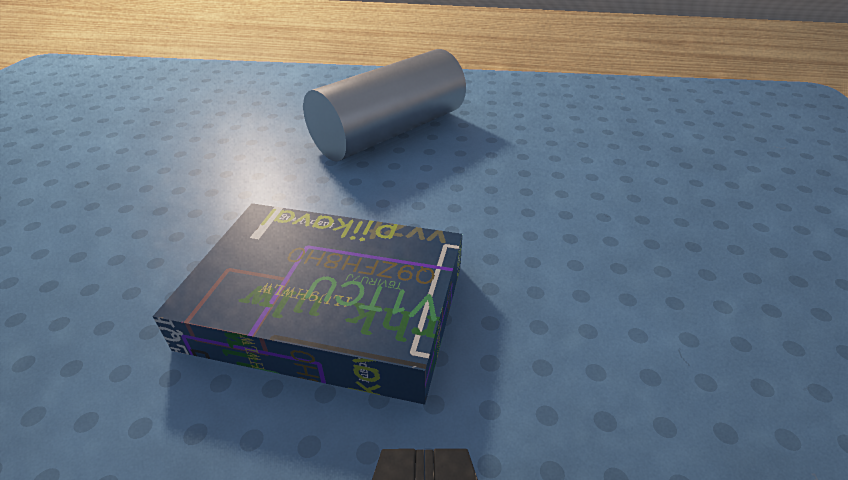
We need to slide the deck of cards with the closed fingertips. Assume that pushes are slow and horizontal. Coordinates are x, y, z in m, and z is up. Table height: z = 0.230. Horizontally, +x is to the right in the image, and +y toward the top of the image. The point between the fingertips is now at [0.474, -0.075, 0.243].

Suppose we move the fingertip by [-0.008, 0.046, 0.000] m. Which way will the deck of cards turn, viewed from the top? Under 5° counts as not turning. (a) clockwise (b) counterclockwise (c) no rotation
b
